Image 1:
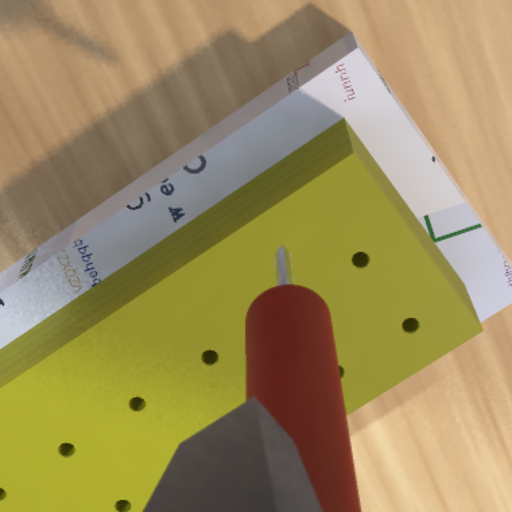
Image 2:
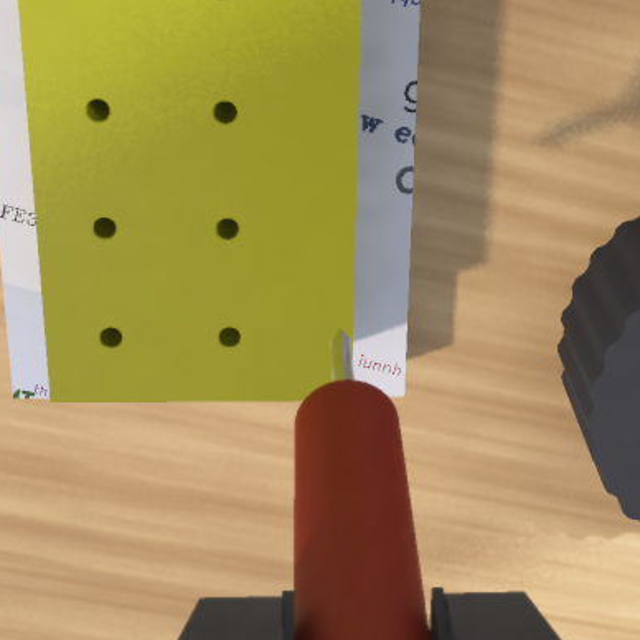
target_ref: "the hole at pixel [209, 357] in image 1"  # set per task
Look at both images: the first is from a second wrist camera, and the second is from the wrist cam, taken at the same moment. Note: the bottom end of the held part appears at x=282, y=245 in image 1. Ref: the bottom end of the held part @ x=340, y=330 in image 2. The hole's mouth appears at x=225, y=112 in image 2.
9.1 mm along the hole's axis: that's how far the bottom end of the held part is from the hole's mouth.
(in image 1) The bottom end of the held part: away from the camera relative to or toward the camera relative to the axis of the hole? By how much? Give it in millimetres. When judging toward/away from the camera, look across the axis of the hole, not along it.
toward, 22.3 mm
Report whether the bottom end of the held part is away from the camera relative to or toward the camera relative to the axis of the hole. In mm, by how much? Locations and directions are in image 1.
toward, 22.3 mm
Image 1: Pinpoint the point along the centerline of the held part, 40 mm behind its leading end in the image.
x=296, y=420
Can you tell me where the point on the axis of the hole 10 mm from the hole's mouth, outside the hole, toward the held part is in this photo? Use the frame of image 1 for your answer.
x=207, y=395
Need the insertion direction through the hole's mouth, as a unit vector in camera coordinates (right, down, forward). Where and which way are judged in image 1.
[-0.09, -0.40, 0.91]
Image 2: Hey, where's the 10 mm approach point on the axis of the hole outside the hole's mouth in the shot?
x=220, y=141
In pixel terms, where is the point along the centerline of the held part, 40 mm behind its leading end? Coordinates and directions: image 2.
x=355, y=547
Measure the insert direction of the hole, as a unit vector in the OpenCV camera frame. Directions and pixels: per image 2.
[-0.09, -0.40, 0.91]
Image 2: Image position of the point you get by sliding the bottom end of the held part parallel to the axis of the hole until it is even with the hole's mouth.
x=337, y=295
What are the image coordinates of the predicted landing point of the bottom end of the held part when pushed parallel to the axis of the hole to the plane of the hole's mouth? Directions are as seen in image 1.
x=279, y=217
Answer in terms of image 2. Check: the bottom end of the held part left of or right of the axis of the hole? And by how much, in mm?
right, 12.7 mm
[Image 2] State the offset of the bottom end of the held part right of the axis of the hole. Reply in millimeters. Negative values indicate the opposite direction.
+12.7
